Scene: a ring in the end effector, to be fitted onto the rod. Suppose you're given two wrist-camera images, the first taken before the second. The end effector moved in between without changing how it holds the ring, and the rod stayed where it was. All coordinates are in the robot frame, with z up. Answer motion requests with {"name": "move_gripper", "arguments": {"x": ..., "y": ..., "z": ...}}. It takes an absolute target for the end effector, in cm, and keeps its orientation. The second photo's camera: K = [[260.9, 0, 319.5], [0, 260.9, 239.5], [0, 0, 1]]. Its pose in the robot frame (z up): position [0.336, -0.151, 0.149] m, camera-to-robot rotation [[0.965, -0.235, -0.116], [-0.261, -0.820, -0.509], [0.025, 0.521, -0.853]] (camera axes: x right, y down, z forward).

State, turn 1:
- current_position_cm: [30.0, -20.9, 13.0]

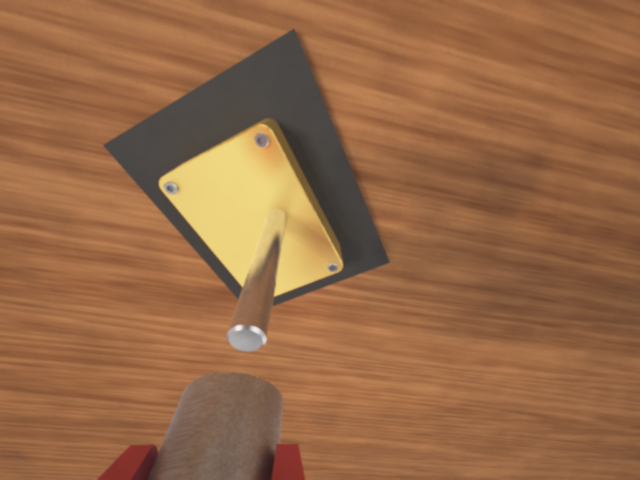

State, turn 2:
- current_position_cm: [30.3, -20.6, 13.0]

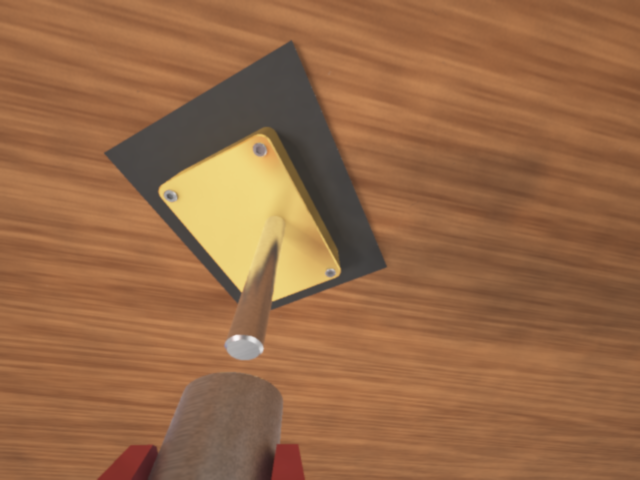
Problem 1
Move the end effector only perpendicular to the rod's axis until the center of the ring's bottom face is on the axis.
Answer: {"name": "move_gripper", "arguments": {"x": 30.2, "y": -20.5, "z": 13.0}}
